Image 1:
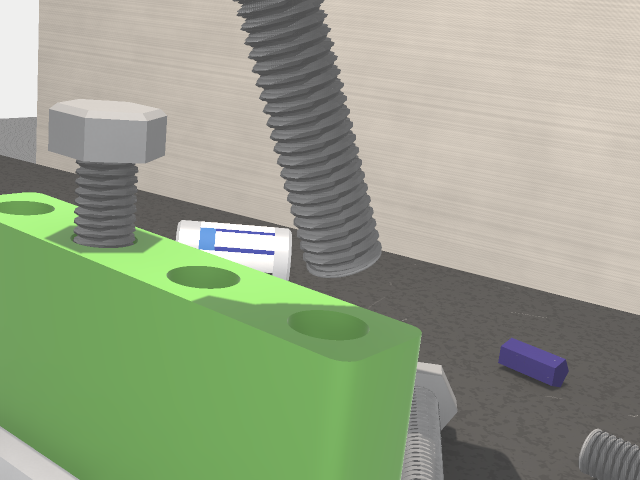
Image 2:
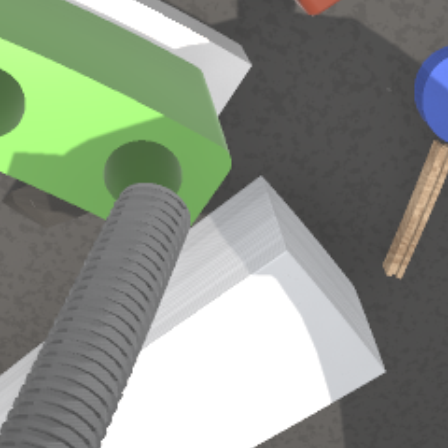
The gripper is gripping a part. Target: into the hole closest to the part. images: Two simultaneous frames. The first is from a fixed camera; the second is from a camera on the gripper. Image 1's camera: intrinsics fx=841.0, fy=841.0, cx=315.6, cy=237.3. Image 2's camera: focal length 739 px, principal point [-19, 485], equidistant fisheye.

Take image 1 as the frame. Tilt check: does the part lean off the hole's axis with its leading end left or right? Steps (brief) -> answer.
Leading end at [344, 260]
50 mm back along its center line: [295, 66]
If it were straight, that would be at [368, 57]
The difference has a component of 70.2 px left
At about 4.33 px/mm, that's 70.2 / 4.33 = 16.2 mm
Its back end leans asin(16.2 / 50) = 19° that way, so its leading end points right
Final answer: Right
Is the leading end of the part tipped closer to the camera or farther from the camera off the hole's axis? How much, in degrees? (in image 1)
Farther, 10 degrees
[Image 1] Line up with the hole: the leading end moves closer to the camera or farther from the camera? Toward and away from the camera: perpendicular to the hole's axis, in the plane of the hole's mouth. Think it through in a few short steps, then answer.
Image 1: leading end at [344, 260], hole at [328, 324]
Image 2: leading end at [154, 211], hole at [142, 175]
Let g be the gap along the axis, d the offset away from image 1's camera, and s the offset to the right in image 1
s ≈ 2.3 mm
In image 1 it looks 16.3 mm out along the axis: 0.94 g + 0.35 d = 16.3
In image 2 it looks 9.2 mm out along the axis: 0.43 g - 0.9 d - 0.06 s = 9.2
Solving: g = 18.0 mm, d = -1.8 mm
Final answer: Farther
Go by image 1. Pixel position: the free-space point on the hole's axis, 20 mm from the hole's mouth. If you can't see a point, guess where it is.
[336, 249]
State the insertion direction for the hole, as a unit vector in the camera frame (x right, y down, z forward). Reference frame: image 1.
[-0.10, 0.96, 0.25]
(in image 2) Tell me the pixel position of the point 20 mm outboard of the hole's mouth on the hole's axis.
[144, 209]
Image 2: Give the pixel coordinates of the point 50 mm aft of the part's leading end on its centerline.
[87, 357]
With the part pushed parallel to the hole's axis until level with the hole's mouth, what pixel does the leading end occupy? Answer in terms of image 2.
[151, 180]
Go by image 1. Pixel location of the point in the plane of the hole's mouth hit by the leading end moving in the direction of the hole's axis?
[336, 327]
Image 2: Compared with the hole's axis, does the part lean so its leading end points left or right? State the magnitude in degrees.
Right, 18 degrees
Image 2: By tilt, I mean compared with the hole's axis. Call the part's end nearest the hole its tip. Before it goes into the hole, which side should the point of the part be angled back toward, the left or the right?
It should be angled back toward the left.
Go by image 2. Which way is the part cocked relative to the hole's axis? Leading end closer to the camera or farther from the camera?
Closer
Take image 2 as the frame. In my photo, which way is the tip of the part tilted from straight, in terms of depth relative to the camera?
Toward the camera
